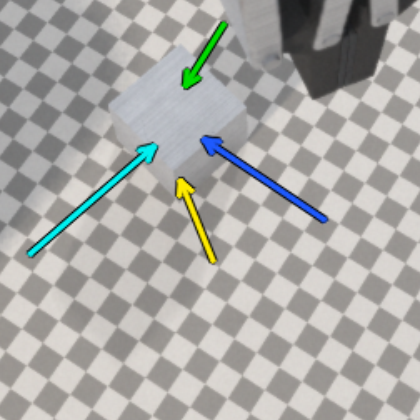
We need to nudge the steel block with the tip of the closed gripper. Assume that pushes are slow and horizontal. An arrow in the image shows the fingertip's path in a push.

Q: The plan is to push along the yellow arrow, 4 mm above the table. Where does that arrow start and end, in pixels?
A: From (213, 260) to (180, 180)

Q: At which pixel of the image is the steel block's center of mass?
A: (180, 124)

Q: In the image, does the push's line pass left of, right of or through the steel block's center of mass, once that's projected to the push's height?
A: Left of it

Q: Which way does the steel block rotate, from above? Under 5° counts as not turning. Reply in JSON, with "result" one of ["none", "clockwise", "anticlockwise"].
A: {"result": "clockwise"}
